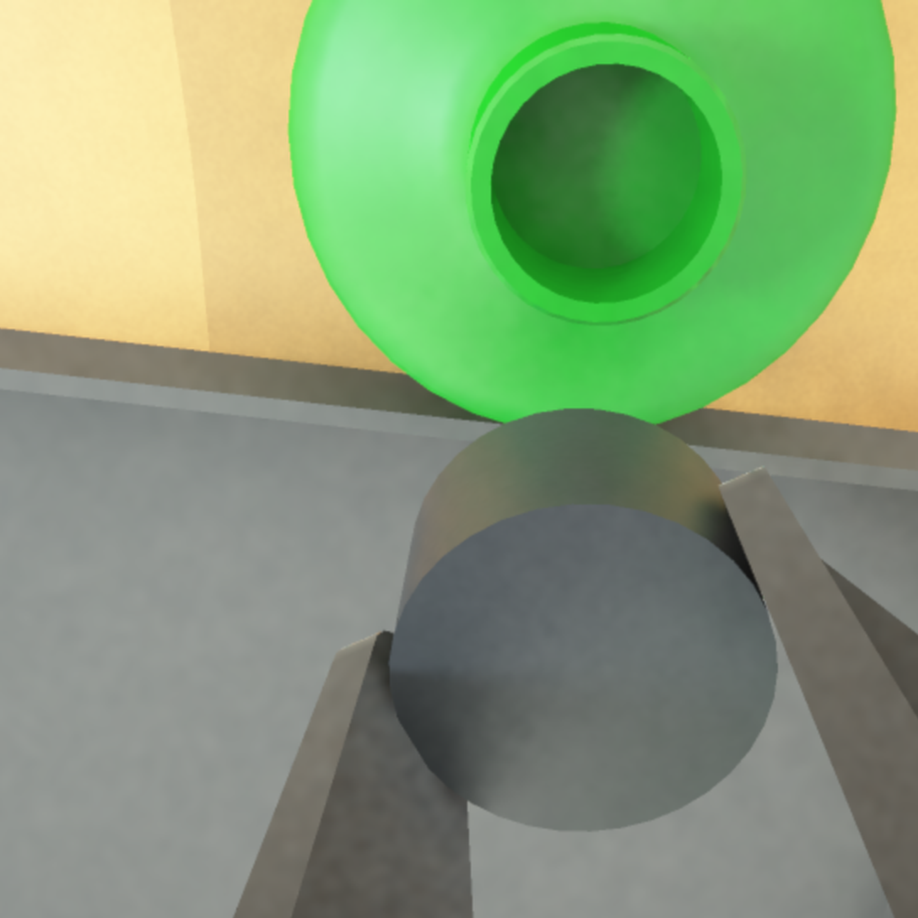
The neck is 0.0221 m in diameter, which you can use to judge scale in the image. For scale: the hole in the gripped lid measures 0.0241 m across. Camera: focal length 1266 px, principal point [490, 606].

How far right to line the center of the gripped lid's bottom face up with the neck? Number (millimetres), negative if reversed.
8.3

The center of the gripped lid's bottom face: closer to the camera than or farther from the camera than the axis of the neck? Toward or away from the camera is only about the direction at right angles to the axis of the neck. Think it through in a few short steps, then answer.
Leading end at [575, 562], neck at [606, 188]
Gap along the axis ≈ 5.8 mm
Pushed straight on, it lands at [571, 533]
Its miss has a component of 328.9 px farther from the camera
Scale that way ≈ 11.43 px/mm
Offset = 328.9 / 11.43 = 28.8 mm
Final answer: farther

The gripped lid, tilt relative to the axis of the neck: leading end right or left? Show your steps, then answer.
Leading end at [575, 562]
10 mm back along its center line: [578, 621]
If it were straight, that would be at [581, 620]
The difference has a component of 3.4 px left
At about 12.71 px/mm, that's 3.4 / 12.71 = 0.3 mm
Its tail end leans asin(0.3 / 10) = 2° that way, so its leading end points right
Final answer: right

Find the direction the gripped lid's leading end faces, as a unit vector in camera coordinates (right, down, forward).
[0.03, -0.49, 0.87]

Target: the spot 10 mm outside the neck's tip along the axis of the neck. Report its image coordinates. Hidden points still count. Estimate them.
[616, 215]

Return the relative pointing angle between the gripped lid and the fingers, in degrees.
2
